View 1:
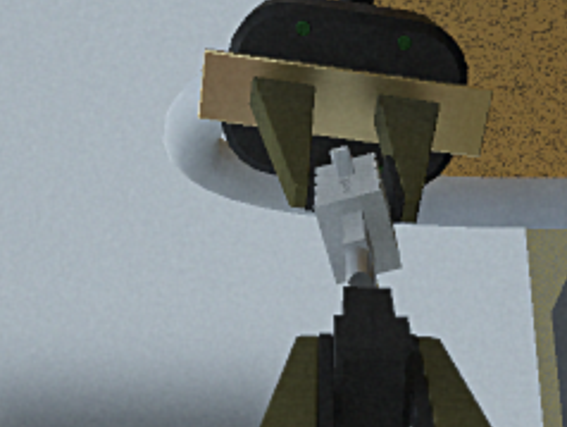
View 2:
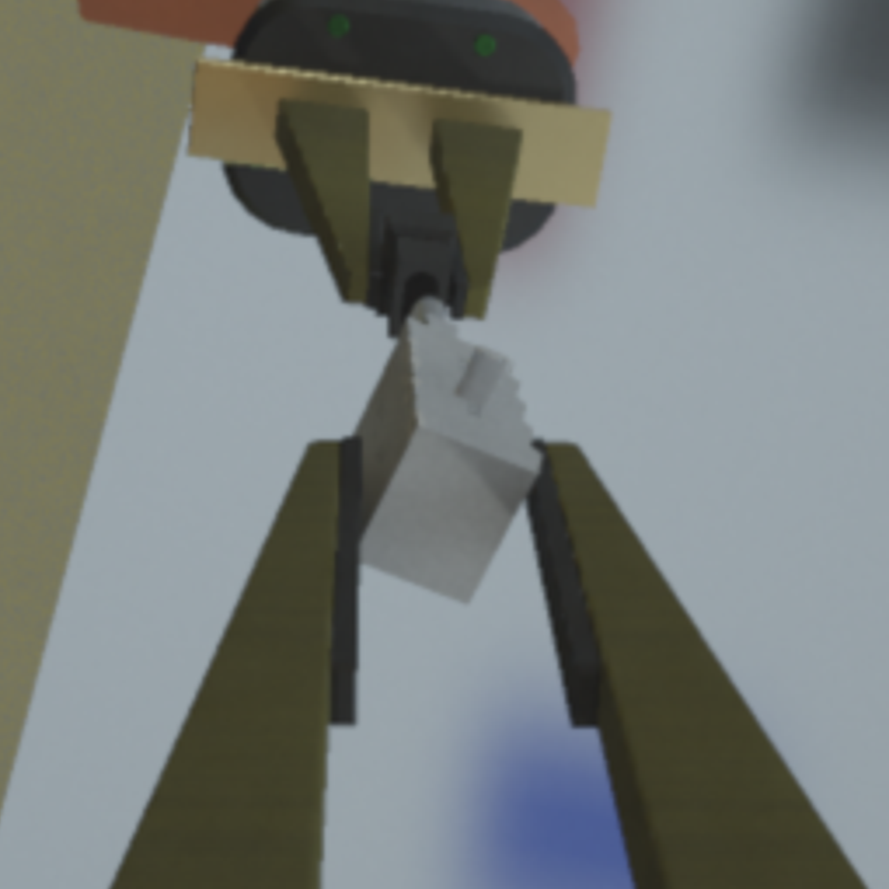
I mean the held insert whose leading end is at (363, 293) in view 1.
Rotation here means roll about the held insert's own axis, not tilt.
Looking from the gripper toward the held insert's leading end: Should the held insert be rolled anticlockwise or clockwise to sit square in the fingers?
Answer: anticlockwise
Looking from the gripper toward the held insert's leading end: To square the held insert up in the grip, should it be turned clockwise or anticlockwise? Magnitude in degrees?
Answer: anticlockwise, 24°
